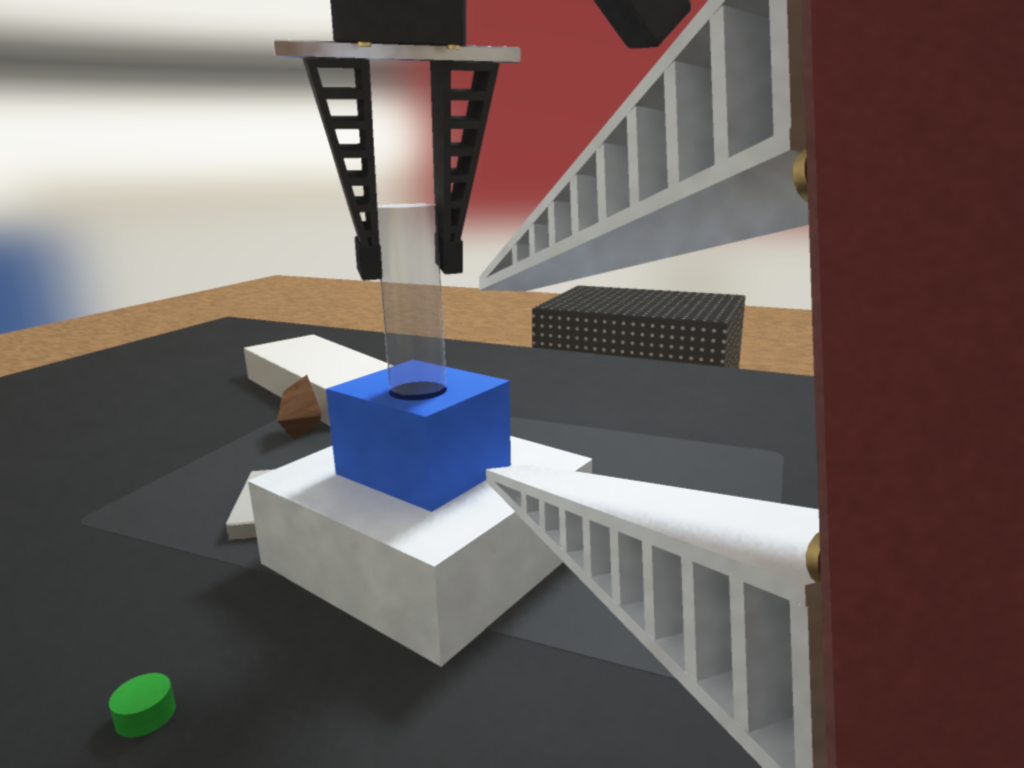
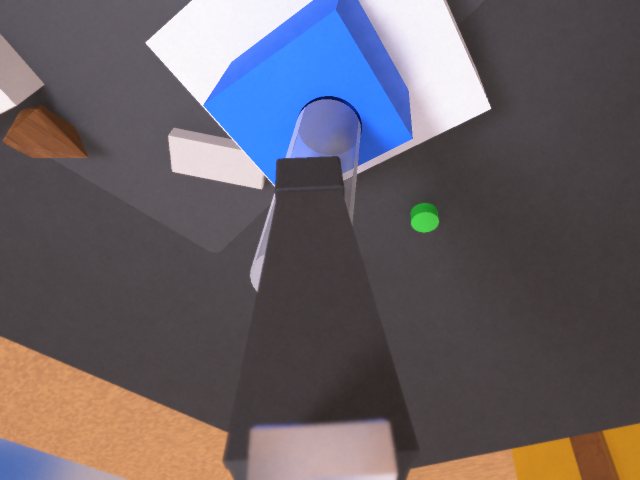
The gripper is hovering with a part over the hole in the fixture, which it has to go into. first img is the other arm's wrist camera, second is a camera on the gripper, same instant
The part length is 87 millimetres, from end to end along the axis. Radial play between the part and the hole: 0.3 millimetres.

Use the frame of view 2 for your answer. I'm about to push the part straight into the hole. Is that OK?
Yes. It's lined up and straight, so guide it straight in.
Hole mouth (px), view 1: (418, 390)
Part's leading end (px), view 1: (418, 387)
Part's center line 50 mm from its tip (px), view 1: (411, 286)
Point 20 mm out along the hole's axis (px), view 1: (415, 351)
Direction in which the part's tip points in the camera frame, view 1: [0.02, 0.95, 0.31]
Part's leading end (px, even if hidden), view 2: (328, 128)
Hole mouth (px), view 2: (329, 127)
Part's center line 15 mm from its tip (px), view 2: (324, 147)
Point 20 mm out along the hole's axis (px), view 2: (324, 152)
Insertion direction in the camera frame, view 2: [0.11, -0.70, 0.71]
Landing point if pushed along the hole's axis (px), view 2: (328, 126)
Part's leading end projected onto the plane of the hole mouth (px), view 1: (418, 390)
